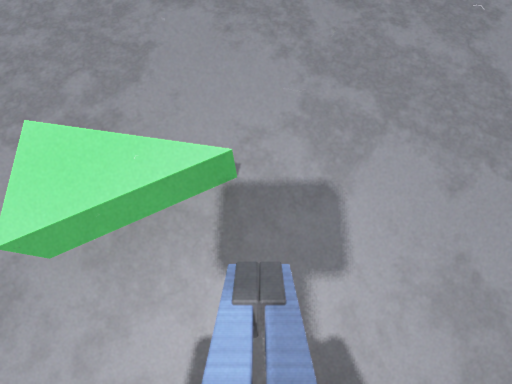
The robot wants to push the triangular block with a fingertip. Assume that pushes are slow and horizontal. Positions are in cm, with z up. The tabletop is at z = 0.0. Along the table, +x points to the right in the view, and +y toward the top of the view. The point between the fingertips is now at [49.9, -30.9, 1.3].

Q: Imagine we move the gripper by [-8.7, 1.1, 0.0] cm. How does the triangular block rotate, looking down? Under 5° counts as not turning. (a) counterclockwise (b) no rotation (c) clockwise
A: c

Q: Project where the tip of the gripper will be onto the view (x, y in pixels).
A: [17, 246]

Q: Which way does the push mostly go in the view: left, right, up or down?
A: left

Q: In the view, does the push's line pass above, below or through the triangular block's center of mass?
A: Below it

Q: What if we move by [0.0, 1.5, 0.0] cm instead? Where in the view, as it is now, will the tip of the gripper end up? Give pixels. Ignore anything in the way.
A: [258, 234]

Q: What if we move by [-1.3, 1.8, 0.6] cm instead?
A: [221, 222]
